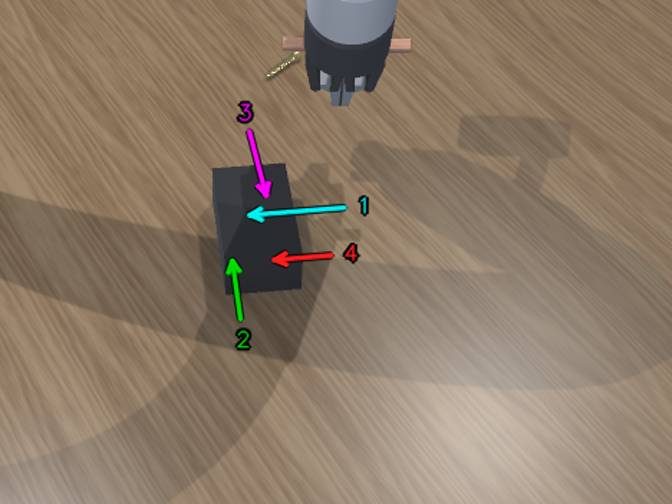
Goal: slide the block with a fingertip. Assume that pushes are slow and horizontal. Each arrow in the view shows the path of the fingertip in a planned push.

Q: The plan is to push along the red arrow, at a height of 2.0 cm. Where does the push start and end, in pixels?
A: From (331, 255) to (274, 259)

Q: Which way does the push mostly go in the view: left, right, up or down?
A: left

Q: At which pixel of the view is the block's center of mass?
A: (255, 227)

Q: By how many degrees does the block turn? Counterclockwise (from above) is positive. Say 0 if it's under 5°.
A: -23
